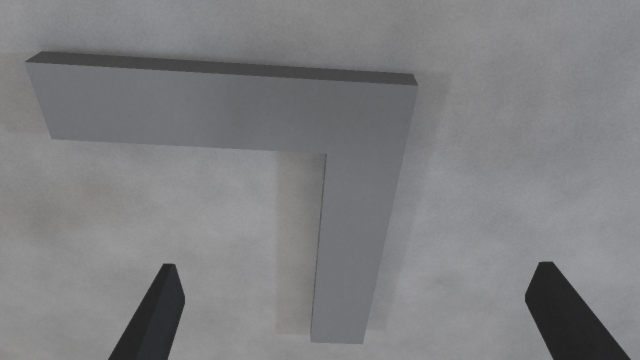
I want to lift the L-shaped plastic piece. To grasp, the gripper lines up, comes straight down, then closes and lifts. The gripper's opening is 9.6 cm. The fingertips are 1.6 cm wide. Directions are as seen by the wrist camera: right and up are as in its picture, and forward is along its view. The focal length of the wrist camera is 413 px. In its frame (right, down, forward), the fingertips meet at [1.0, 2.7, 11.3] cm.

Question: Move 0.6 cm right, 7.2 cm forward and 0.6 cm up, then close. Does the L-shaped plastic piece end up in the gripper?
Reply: Yes
